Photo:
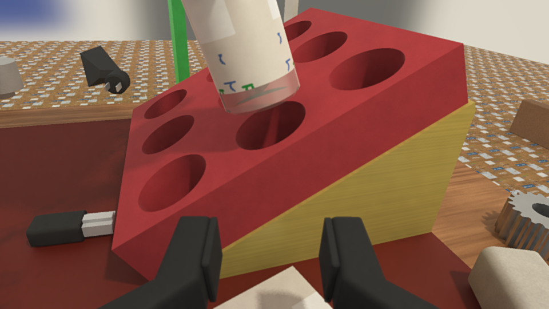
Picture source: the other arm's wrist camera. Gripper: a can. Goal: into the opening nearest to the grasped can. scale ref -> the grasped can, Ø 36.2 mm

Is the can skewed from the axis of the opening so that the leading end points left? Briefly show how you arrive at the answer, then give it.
Leading end at (263, 100)
30 mm back along its center line: (241, 34)
If it were straight, that would be at (232, 40)
The difference has a component of 10.6 px right
At about 2.4 px/mm, that's 10.6 / 2.4 = 4.4 mm
Its rear end leans asin(4.4 / 30) = 8° that way, so its leading end points left
=> yes
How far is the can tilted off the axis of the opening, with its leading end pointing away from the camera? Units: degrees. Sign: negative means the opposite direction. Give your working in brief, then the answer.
If it were straight, the can would be seen about 65° from end-on
It's seen about 75° from end-on
Its rear end leans 75 - 65 = 10° farther from the camera, so its leading end points closer to the camera
=> -10
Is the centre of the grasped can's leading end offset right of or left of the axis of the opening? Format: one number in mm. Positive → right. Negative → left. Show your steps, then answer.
Leading end at (263, 100), opening at (269, 123)
Gap along the axis ≈ 12.6 mm
Pushed straight in, it lands at (274, 121)
Its miss has a component of 5.4 px right
Scale that way ≈ 2.06 px/mm
Offset = 5.4 / 2.06 = 2.6 mm
=> 2.6
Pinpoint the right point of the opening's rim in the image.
(303, 105)
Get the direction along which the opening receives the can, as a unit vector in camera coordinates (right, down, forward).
[0.40, 0.72, 0.56]
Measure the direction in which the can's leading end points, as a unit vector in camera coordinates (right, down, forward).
[0.30, 0.86, 0.42]
